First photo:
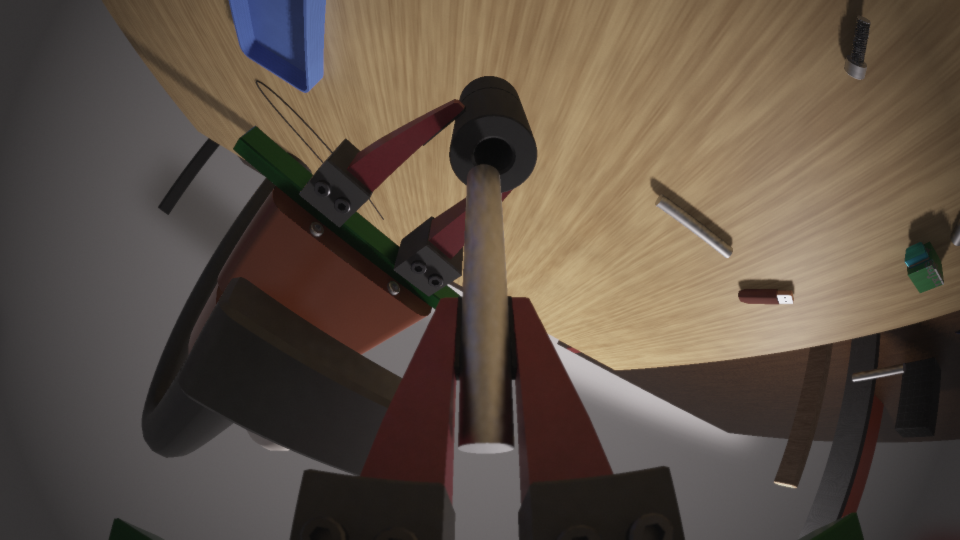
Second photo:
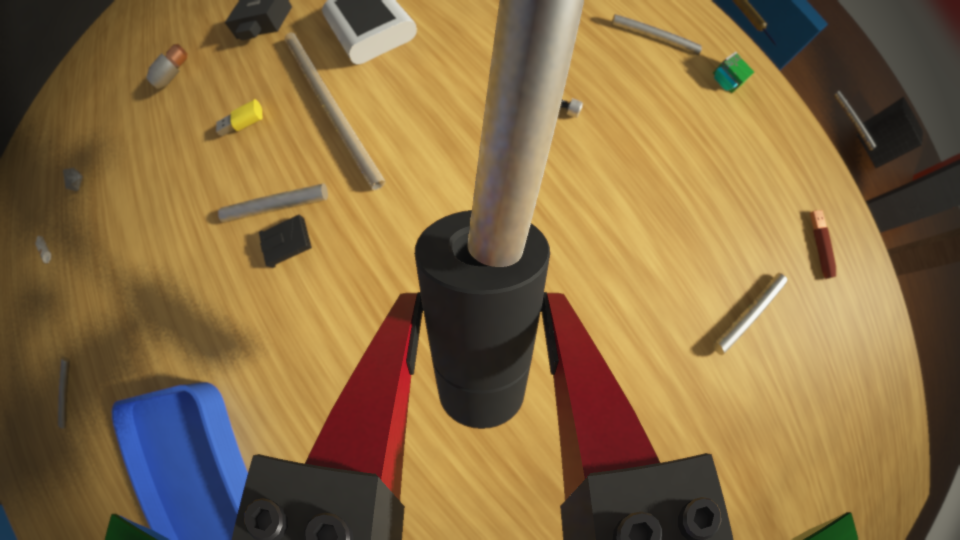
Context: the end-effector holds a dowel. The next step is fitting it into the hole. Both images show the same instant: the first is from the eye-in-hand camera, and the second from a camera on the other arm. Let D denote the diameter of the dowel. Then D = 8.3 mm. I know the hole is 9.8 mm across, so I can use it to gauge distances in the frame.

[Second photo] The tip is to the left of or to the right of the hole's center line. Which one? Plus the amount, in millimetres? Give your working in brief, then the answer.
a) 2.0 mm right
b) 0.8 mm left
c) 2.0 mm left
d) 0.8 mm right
Tip at (495, 246), hole at (482, 243)
Gap along the axis ≈ 3.2 mm
Pushed straight in, it lands at (494, 262)
Its miss has a component of 12.9 px right
Scale that way ≈ 6.3 px/mm
Offset = 12.9 / 6.3 = 2.0 mm
So: a

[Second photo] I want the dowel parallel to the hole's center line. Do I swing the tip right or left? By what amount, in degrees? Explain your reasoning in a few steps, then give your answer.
Tip at (495, 246)
30 mm back along its center line: (534, 38)
If it were straight, that would be at (500, 32)
The difference has a component of 32.4 px right
At about 9.37 px/mm, that's 32.4 / 9.37 = 3.5 mm
Its tail end leans asin(3.5 / 30) = 7° that way, so its tip points left
So: 7 deg right

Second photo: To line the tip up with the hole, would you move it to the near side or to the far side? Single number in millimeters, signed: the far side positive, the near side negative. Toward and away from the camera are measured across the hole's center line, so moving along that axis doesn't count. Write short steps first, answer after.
The second photo: tip at (495, 246), hole at (482, 243)
The first photo: tip at (483, 177), hole at (493, 156)
Let g be the gap along the axis, d the offset away from the second photo's camera, and s the offset to the right in the second photo
s ≈ 2.0 mm
In the second photo it looks -0.4 mm out along the axis: 0.8 g + 0.6 d - 0.01 s = -0.4
In the first photo it looks -2.9 mm across the axis (right is positive): 0.84 d + 0.55 s = -2.9
Solving: g = 3.1 mm, d = -4.8 mm
So: +4.8

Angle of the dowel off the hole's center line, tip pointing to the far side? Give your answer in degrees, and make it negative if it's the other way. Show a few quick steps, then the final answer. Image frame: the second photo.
If it were straight, the dowel would be seen about 52° from end-on
It's seen about 48° from end-on
Its tail end leans 52 - 48 = 4° to the near side, so its tip points to the far side
So: +4

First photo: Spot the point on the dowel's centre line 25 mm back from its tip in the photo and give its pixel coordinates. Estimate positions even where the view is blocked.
(484, 251)

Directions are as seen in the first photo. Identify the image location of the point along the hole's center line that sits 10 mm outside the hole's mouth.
(494, 174)

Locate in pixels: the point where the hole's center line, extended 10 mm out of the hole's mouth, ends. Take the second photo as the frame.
(482, 190)

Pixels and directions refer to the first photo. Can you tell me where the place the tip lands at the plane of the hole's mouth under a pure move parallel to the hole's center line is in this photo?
(483, 172)
